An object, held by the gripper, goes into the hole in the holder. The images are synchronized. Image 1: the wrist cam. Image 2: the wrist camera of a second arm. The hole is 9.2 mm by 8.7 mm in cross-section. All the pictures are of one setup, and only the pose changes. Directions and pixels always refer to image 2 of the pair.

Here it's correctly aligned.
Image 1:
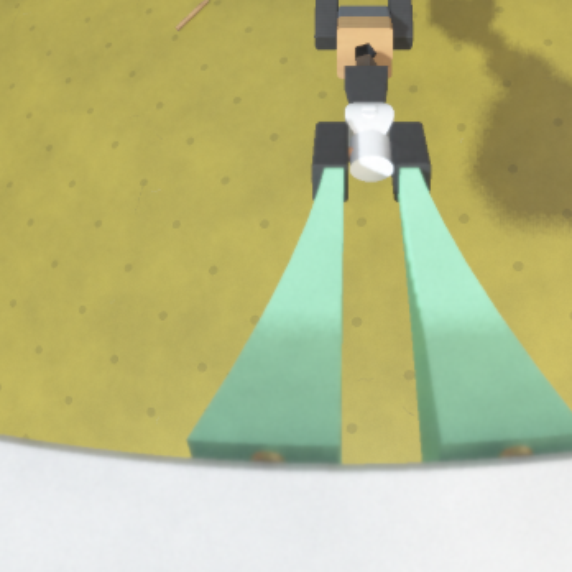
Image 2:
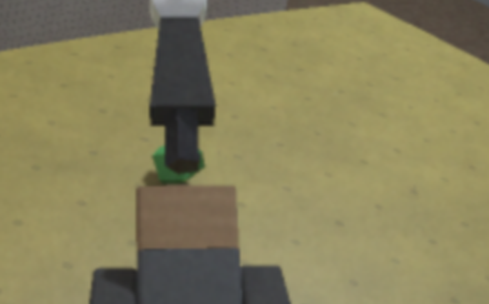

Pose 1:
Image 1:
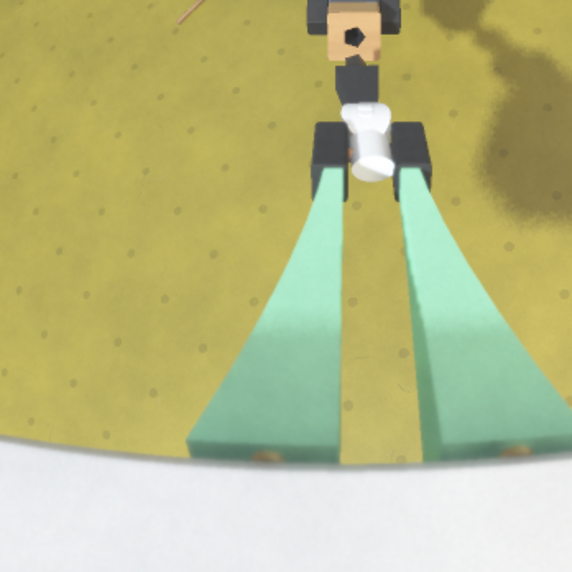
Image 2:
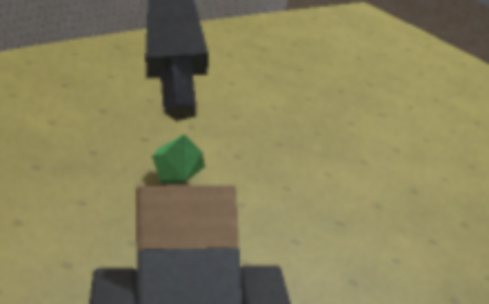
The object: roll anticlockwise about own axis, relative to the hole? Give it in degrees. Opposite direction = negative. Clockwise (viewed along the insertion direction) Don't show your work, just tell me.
-1

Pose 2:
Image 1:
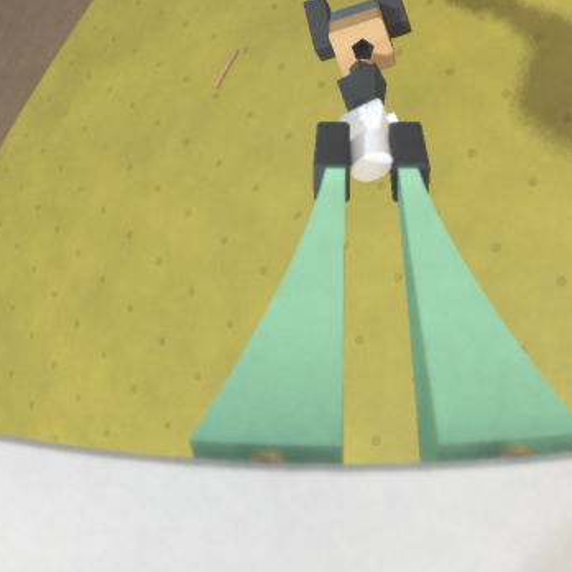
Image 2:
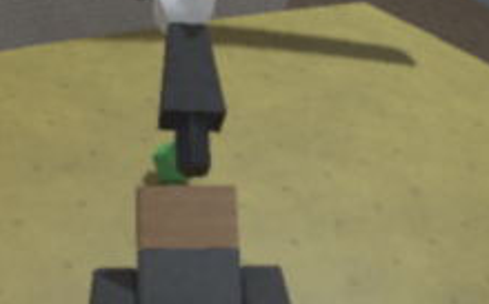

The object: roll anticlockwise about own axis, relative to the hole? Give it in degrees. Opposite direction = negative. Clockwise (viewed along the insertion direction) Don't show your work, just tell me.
8

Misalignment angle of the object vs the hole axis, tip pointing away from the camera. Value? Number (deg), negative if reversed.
0

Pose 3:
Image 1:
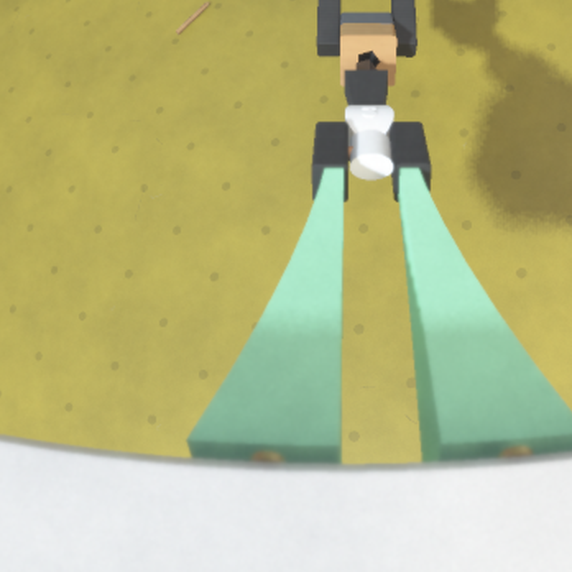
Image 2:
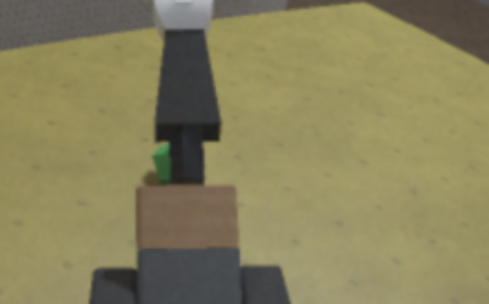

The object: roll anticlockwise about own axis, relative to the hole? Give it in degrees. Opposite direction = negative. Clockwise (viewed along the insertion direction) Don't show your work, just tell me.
0

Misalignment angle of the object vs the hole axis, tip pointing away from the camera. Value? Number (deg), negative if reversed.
2

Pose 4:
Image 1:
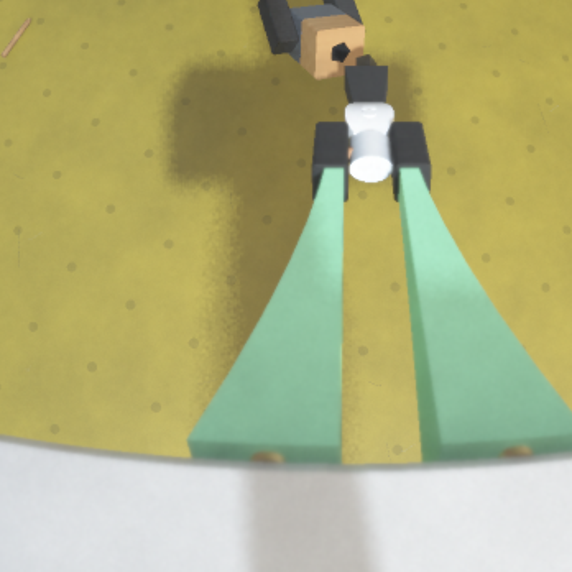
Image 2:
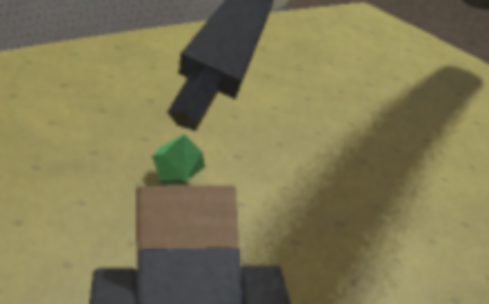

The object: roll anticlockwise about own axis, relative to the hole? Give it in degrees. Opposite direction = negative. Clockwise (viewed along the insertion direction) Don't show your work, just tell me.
3
